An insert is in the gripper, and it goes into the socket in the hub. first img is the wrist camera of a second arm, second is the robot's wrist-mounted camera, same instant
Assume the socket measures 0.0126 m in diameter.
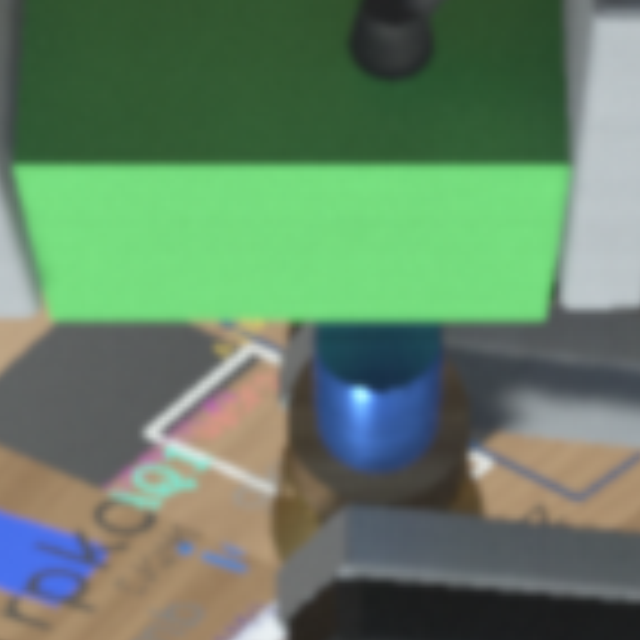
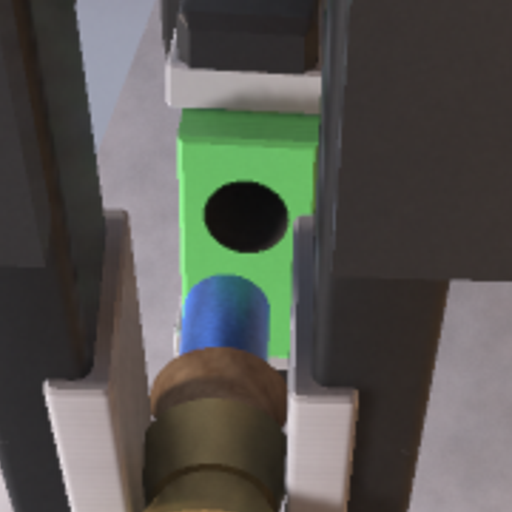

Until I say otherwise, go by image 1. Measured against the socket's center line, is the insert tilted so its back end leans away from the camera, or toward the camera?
away

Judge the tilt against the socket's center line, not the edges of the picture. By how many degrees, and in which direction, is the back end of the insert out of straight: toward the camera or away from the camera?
2°, away from the camera
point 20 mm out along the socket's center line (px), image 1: (380, 315)
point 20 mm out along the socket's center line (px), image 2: (235, 299)
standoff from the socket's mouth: 21.9 mm
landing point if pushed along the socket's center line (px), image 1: (382, 223)
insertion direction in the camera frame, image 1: [0.05, -0.49, -0.87]
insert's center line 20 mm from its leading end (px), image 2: (220, 401)
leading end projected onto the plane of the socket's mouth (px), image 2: (239, 218)
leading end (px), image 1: (378, 334)
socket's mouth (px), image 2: (246, 217)

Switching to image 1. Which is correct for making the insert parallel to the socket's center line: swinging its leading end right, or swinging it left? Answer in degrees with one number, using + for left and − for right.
-1
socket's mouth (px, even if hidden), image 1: (384, 212)
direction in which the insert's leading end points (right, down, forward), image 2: [-0.01, -0.67, 0.74]
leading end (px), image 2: (227, 308)

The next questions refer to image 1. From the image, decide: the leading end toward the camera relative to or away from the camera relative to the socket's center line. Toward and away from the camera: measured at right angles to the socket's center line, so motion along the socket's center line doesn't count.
toward

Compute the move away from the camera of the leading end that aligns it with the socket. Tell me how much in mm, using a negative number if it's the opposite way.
+1.0

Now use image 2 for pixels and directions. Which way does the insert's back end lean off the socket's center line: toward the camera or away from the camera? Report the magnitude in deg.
toward, 1°
